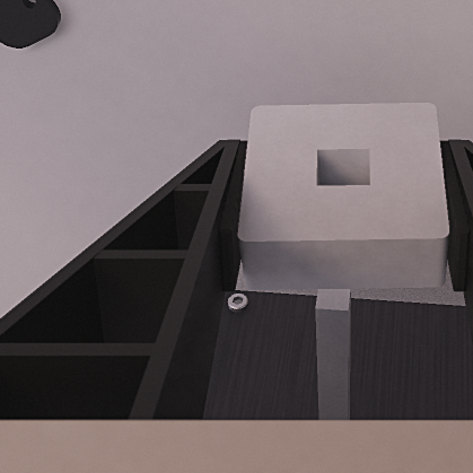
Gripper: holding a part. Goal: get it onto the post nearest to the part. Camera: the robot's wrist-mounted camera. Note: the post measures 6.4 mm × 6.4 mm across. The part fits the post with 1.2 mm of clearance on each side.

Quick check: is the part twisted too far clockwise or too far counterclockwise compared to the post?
counterclockwise
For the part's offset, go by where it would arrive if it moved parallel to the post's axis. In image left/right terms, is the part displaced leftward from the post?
No
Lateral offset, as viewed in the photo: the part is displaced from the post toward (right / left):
Right
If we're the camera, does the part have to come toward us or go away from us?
away from us
